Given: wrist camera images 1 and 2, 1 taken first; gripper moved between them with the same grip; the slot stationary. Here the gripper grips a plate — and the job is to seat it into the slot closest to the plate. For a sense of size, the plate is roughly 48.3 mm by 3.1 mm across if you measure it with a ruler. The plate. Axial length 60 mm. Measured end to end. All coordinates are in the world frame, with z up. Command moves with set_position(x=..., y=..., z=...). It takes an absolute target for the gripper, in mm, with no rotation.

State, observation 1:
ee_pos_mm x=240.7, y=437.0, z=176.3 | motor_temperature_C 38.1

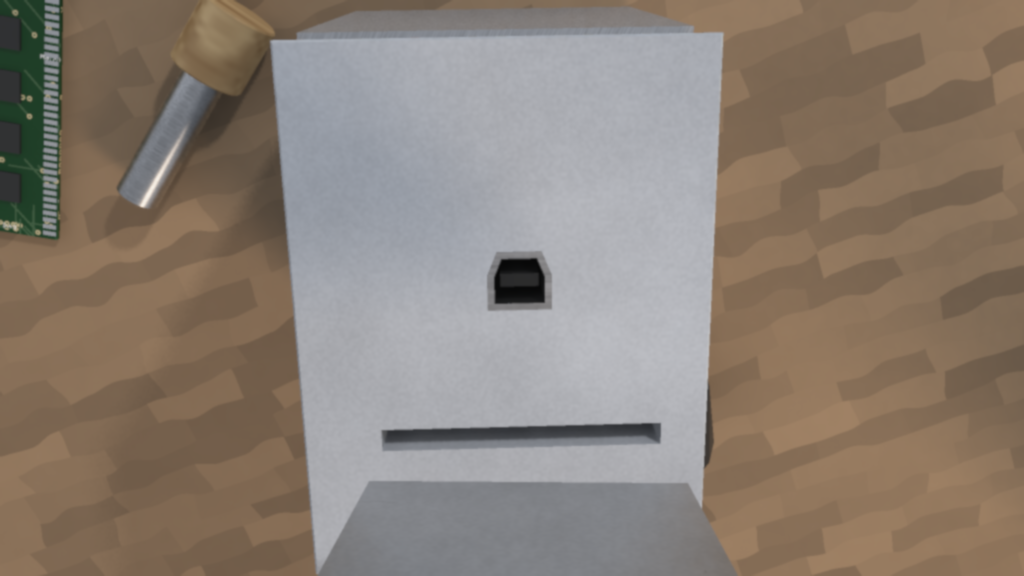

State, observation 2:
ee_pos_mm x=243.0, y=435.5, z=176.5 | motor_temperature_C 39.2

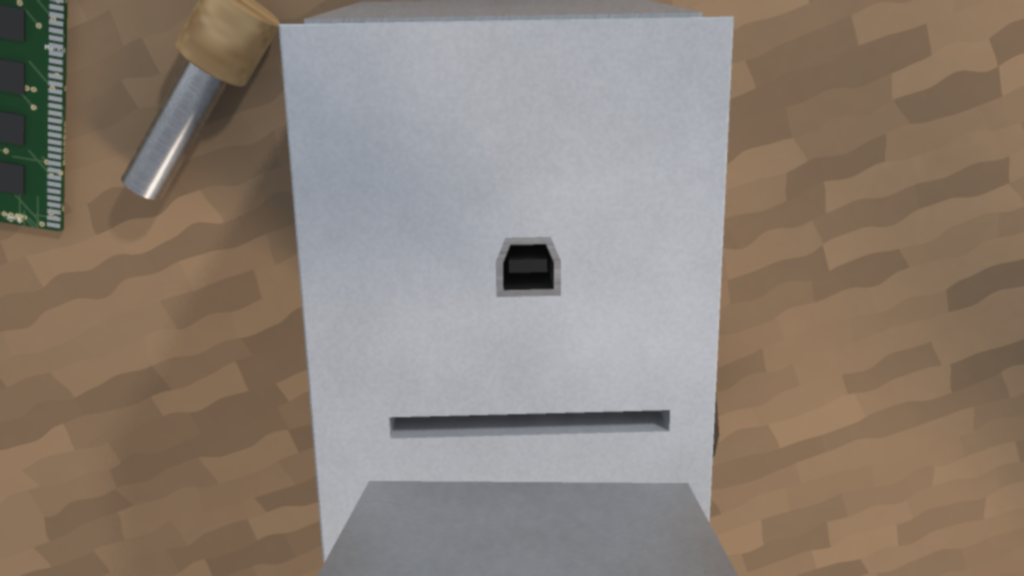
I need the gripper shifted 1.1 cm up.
set_position(x=243.0, y=435.5, z=187.5)
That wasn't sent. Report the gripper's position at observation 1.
x=240.7, y=437.0, z=176.3
